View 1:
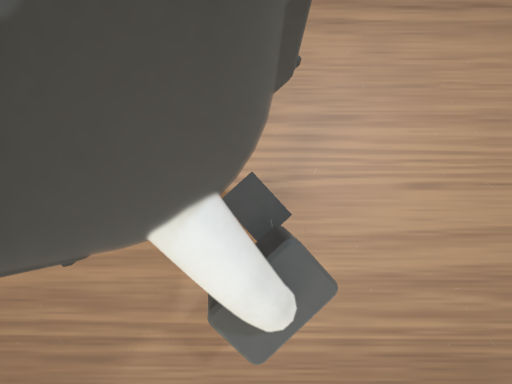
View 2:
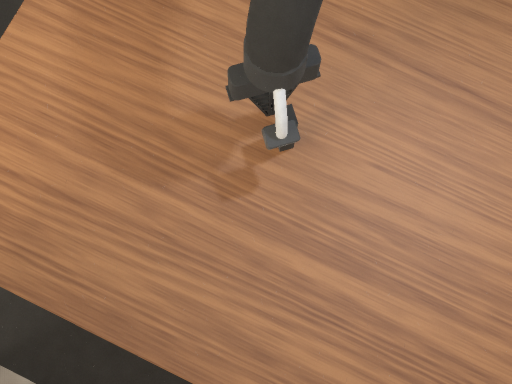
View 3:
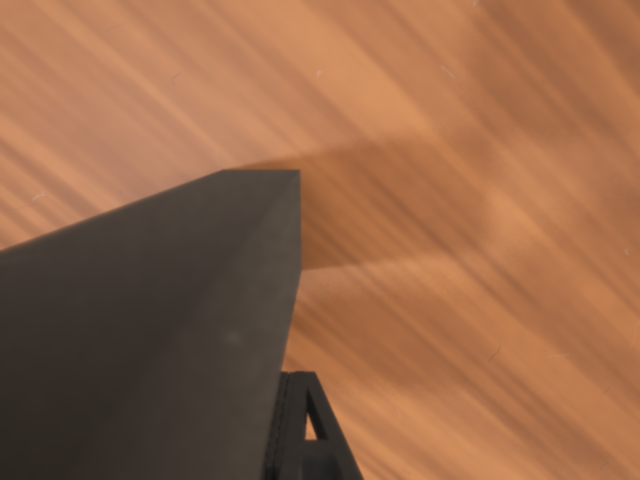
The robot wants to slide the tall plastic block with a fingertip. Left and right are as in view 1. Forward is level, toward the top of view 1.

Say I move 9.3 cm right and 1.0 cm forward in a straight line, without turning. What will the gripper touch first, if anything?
The tall plastic block
